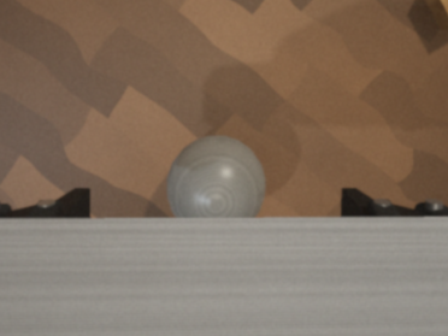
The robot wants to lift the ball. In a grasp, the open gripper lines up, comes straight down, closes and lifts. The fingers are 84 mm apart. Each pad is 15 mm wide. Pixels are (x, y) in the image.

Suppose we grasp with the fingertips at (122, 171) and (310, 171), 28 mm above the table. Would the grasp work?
Yes.
